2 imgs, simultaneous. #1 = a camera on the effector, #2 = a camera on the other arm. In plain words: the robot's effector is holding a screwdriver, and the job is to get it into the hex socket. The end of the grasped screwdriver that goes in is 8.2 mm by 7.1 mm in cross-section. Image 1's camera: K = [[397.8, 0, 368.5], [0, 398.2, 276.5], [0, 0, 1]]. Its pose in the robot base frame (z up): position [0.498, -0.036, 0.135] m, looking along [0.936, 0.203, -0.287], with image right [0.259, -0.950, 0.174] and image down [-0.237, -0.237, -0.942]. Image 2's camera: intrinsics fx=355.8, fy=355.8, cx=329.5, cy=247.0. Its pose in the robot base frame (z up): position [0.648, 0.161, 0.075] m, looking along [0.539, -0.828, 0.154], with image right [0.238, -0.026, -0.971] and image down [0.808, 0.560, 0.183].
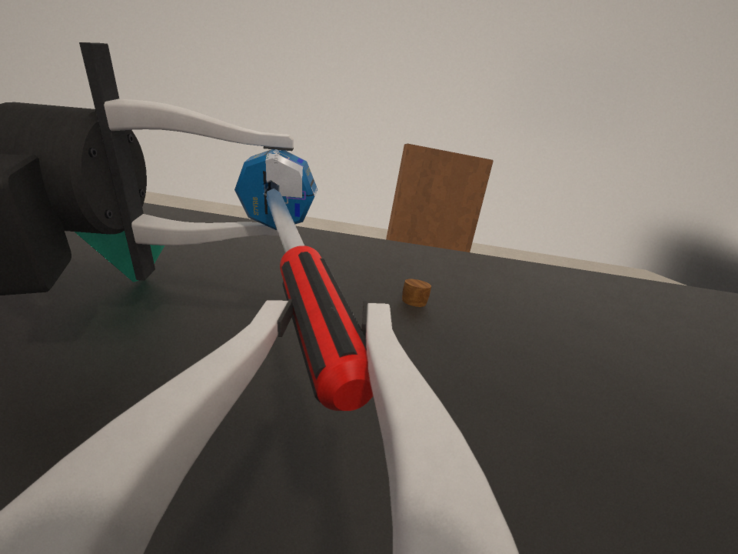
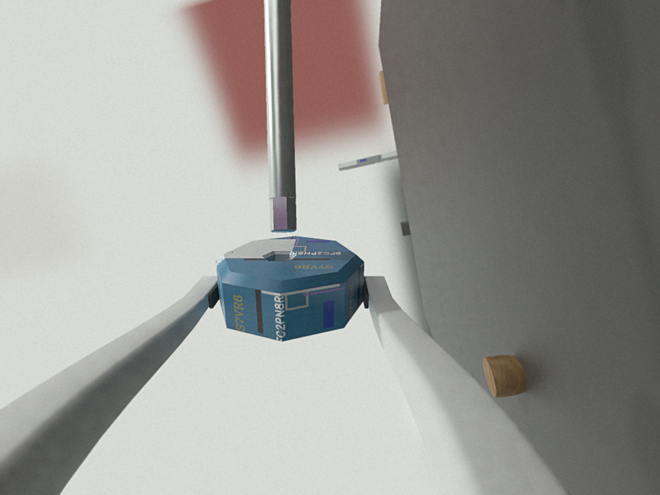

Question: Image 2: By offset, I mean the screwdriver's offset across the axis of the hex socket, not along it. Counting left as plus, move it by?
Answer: 1 mm

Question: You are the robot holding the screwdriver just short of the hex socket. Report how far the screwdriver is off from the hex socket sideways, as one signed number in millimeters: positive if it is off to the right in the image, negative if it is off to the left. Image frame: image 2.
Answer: +1 mm

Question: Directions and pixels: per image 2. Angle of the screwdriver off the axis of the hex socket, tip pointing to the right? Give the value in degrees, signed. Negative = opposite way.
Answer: -1

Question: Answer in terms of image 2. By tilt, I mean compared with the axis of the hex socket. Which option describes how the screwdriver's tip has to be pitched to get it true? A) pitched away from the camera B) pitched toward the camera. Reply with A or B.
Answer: A

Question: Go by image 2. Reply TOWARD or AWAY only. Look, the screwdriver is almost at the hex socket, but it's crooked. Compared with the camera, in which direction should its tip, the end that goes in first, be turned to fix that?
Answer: AWAY

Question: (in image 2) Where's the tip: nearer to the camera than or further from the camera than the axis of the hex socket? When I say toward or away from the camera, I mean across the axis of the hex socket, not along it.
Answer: Further

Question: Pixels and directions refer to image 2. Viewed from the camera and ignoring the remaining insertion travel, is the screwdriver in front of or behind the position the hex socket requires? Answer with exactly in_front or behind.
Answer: behind
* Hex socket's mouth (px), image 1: (271, 189)
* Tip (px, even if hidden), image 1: (273, 195)
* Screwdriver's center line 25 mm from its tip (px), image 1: (279, 210)
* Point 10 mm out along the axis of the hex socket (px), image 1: (266, 195)
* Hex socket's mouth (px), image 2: (280, 255)
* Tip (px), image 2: (283, 231)
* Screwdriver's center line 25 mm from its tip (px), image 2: (281, 150)
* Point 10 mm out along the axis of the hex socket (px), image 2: (278, 223)
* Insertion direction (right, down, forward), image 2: [0.00, 0.95, 0.31]
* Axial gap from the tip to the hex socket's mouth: 7 mm
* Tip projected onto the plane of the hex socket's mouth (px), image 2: (284, 252)
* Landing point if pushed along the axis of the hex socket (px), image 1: (275, 191)

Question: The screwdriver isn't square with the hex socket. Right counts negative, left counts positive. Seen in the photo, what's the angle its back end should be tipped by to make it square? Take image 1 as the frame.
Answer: 19°

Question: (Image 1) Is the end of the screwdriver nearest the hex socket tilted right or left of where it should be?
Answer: left

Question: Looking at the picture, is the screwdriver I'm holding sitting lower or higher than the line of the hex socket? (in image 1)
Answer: lower

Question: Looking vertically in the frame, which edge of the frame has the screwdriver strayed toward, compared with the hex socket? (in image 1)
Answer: The bottom edge
